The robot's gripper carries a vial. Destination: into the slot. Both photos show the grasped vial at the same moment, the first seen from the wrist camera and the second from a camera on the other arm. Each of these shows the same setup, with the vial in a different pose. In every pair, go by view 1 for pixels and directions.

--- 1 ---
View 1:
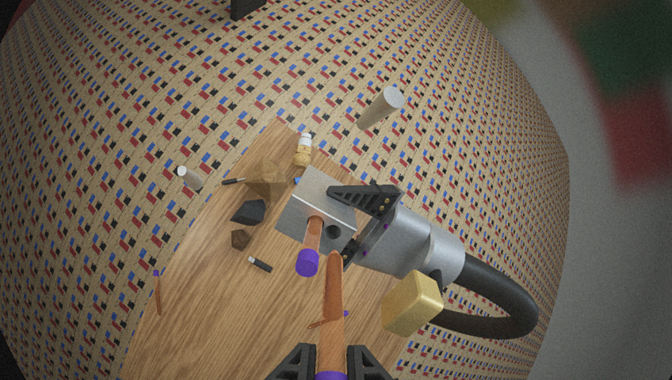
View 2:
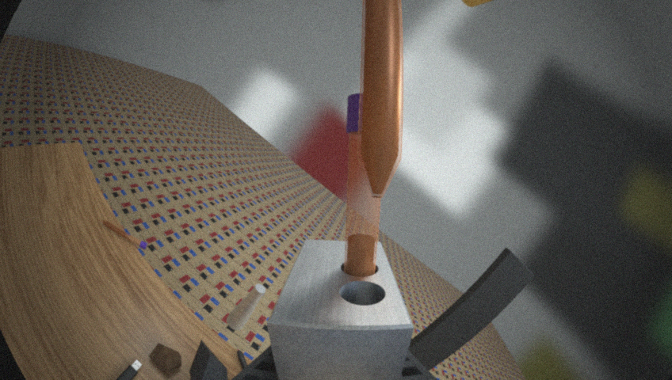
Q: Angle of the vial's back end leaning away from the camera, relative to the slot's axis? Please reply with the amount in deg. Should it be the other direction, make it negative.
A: 0

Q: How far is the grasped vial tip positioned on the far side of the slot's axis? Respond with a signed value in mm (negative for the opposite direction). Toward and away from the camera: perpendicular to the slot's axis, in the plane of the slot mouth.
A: -1.0

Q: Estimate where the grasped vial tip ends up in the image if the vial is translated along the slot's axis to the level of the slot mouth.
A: (335, 231)

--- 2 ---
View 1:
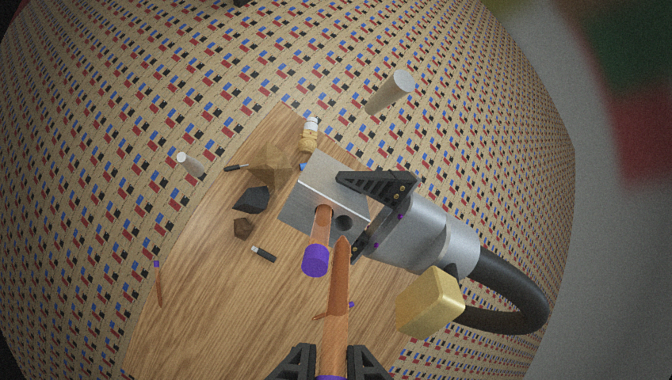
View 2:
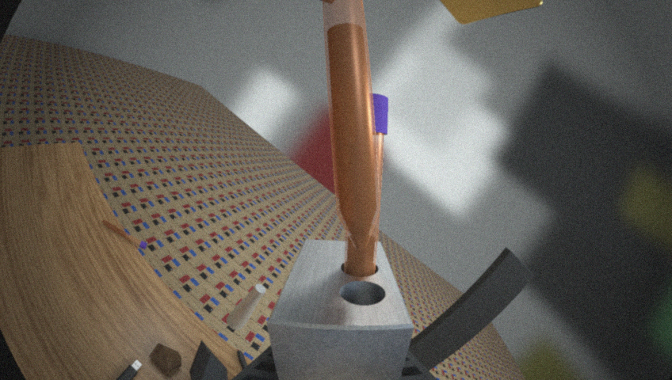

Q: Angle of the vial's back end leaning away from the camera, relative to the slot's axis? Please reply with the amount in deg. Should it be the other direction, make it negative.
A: 6

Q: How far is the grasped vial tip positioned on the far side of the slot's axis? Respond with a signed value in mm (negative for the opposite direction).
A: 1.5

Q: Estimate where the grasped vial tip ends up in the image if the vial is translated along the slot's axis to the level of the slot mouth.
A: (343, 225)

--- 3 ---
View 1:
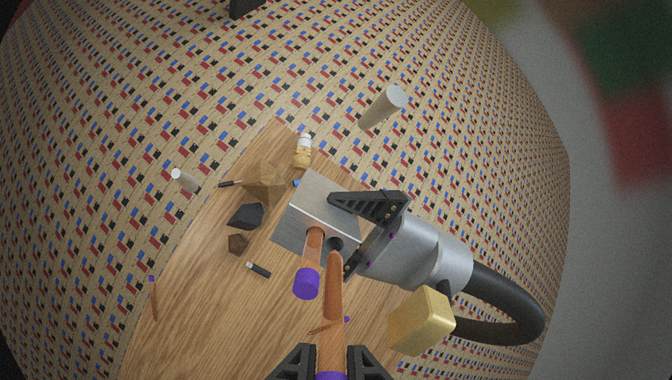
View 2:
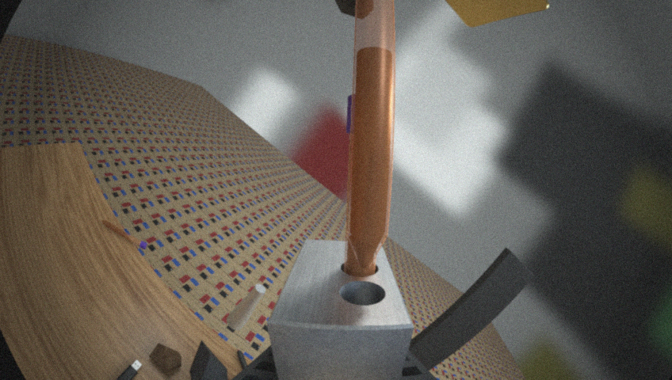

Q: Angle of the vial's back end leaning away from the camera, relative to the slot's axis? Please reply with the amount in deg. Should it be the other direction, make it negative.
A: 0

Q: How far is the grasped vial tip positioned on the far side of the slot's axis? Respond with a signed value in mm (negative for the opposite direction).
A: 0.0

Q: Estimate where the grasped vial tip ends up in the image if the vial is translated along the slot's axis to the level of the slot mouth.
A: (334, 244)

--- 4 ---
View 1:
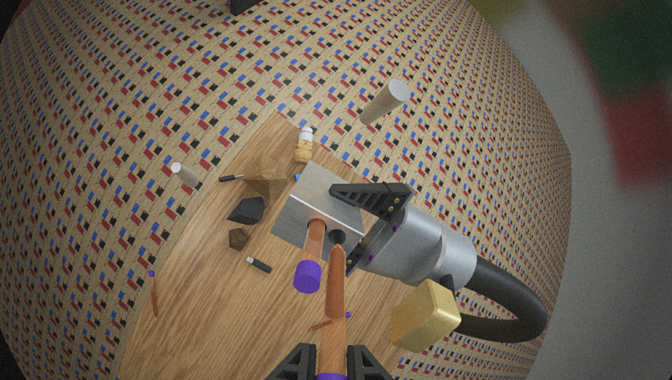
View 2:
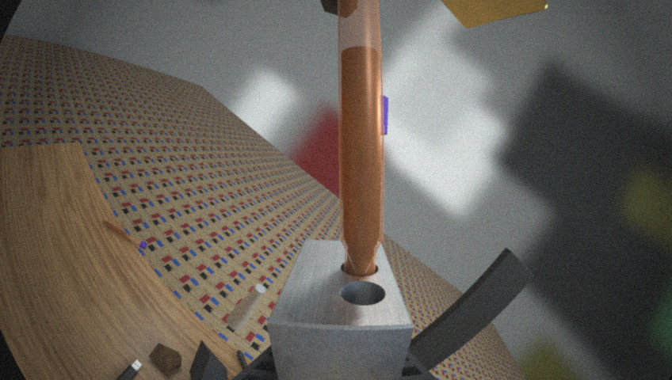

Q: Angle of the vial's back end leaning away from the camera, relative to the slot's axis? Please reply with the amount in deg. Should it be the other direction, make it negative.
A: 3

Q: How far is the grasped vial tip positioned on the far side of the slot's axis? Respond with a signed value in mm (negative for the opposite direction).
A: 1.5

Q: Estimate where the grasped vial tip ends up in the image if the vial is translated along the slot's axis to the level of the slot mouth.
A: (337, 239)
